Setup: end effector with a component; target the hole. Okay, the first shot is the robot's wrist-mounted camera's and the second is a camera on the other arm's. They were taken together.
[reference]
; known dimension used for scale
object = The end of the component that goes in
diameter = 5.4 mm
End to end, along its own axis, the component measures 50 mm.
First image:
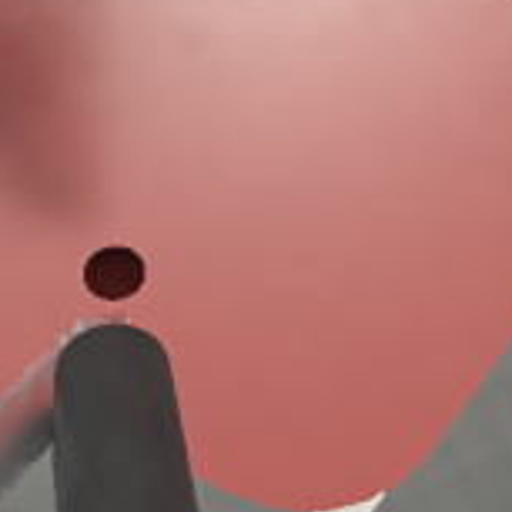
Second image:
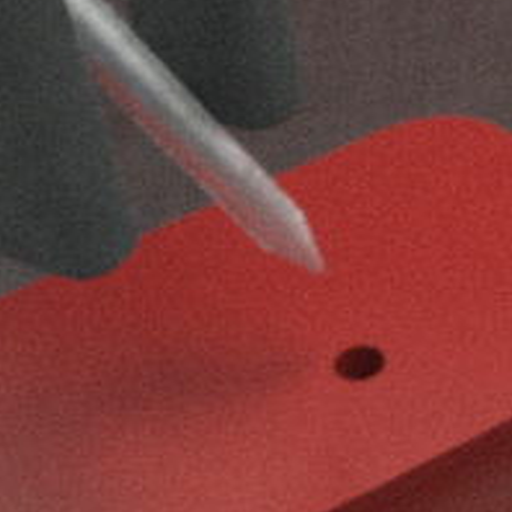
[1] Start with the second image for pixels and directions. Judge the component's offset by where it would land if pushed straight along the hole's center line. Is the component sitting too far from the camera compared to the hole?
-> Yes
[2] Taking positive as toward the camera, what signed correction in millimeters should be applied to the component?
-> +1.9 mm
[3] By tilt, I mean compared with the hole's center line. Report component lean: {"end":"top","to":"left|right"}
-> {"end":"top","to":"left"}
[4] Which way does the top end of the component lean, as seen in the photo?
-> Left
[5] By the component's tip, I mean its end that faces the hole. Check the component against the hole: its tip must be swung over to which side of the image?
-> Left
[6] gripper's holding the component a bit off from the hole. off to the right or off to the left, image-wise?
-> to the left
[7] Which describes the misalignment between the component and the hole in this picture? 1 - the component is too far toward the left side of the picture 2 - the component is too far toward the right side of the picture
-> 1
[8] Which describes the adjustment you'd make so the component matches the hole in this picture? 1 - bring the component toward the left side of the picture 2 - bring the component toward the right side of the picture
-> 2
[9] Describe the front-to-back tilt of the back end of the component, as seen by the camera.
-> Leaning toward the camera
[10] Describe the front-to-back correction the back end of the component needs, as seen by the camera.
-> Leaning away from the camera
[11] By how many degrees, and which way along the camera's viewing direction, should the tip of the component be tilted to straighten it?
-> 10.9° toward the camera
